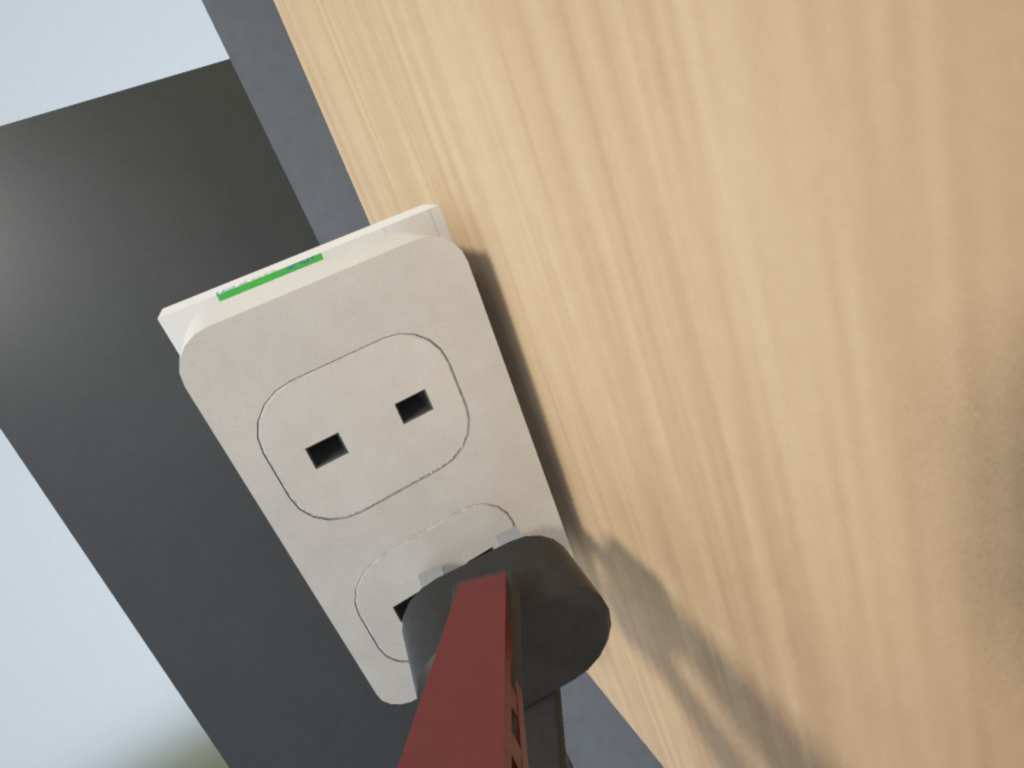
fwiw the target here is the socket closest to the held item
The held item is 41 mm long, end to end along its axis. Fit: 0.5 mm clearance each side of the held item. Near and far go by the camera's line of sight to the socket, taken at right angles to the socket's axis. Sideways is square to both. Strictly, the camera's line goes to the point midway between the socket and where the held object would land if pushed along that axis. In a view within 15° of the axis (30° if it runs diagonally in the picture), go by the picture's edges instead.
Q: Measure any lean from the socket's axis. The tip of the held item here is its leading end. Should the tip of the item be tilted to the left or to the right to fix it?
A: The tip should be tilted to the left.
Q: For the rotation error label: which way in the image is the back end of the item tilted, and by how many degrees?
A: Left, 6°
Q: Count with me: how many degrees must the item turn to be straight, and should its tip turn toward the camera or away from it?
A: 3 degrees, toward the camera.
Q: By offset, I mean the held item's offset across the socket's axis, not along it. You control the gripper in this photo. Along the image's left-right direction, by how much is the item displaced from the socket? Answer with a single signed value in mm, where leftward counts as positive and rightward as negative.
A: -8.8 mm
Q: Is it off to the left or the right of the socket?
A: right
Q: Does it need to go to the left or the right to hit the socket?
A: left
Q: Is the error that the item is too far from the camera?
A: No
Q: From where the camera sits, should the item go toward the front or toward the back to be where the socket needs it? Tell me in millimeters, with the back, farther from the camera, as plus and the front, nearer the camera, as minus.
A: +5.0 mm
